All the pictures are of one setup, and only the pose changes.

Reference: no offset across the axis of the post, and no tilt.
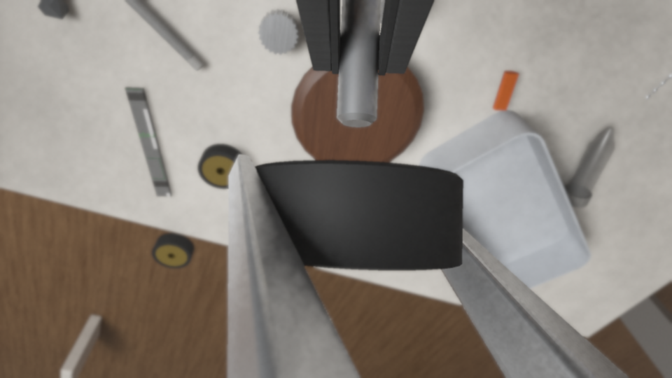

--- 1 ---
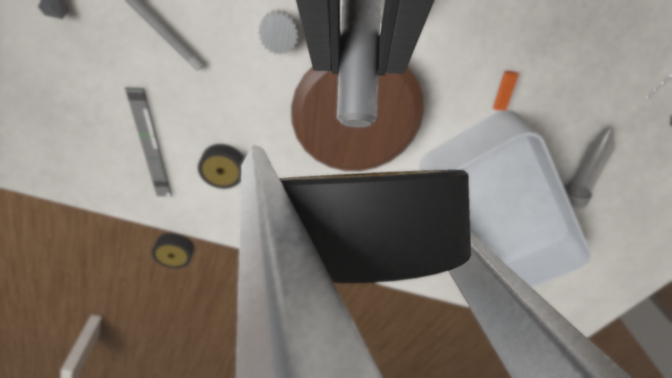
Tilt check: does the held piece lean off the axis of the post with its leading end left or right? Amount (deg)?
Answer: Left, 5°
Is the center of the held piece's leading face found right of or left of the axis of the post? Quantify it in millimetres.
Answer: Right, 1 mm
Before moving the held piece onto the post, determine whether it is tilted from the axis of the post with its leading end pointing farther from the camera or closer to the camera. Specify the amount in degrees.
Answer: Closer, 8°

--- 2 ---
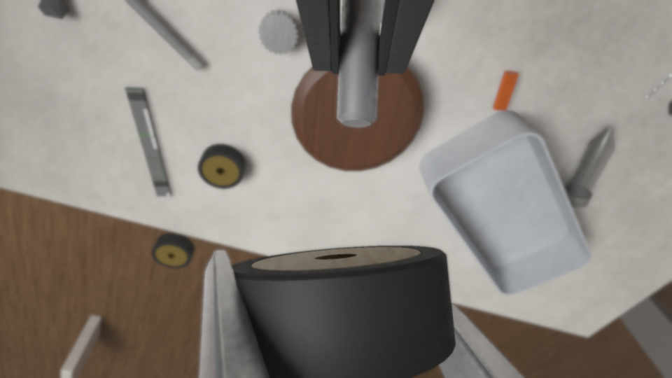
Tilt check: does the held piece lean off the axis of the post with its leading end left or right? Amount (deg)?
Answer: Left, 7°
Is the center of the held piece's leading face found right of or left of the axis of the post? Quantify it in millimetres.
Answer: Left, 3 mm
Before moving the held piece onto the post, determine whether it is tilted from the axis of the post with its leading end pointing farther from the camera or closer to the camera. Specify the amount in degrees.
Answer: 0°

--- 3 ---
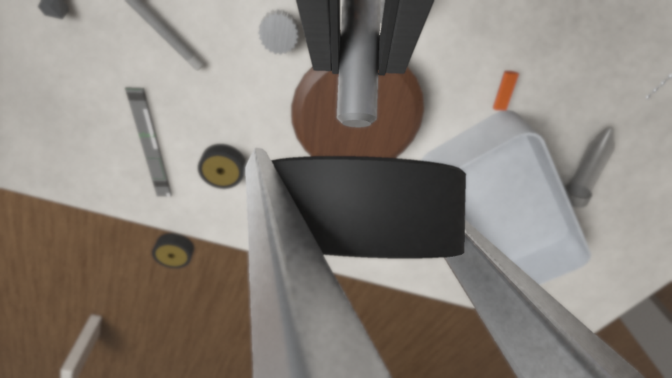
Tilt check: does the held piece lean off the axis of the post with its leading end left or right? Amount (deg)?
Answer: 0°
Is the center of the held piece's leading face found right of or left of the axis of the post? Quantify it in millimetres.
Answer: Right, 2 mm
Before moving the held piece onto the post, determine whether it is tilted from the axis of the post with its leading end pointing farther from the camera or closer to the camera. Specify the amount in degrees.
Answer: Closer, 2°

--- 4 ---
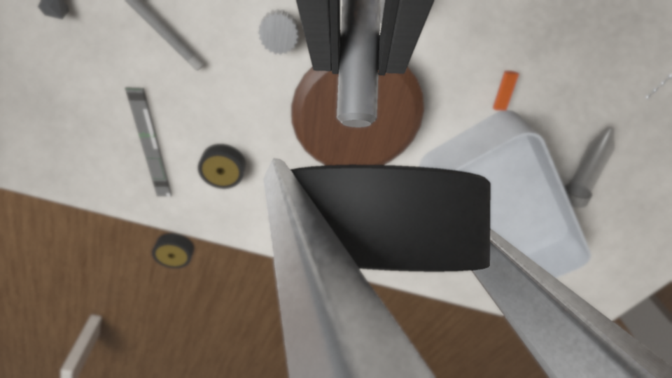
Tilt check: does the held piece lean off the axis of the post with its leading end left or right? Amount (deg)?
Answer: 0°
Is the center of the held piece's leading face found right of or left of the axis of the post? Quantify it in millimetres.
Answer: Right, 6 mm
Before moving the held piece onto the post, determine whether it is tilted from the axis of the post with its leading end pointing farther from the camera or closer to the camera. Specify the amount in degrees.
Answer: 0°

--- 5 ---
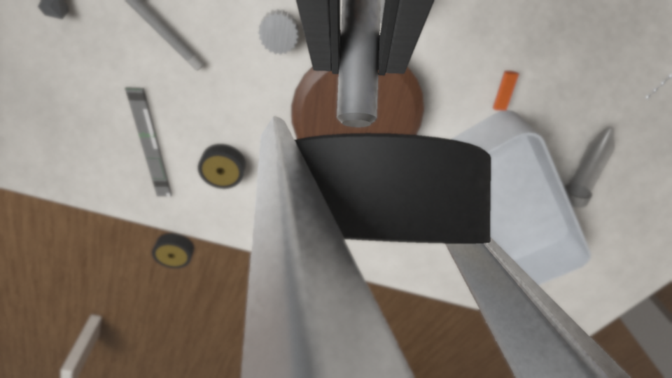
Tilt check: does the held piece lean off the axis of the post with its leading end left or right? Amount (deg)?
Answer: 0°
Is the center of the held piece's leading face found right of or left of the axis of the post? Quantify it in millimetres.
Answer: Right, 5 mm
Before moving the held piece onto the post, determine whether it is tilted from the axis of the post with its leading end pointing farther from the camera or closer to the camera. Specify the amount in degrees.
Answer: 0°

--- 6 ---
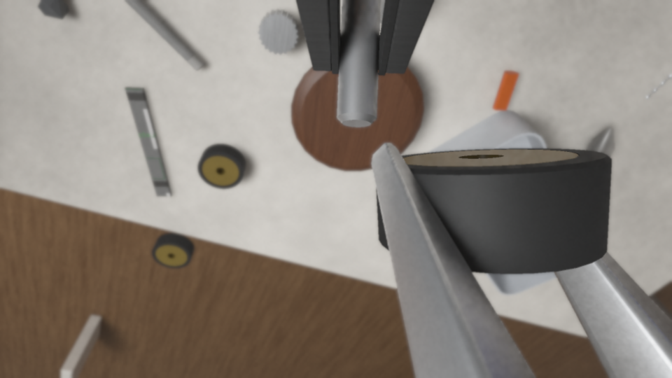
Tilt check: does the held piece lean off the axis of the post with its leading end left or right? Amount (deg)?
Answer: Left, 3°
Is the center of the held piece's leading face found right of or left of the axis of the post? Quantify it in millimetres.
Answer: Right, 26 mm
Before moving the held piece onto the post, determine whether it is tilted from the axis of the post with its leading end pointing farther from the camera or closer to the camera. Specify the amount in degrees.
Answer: Closer, 15°
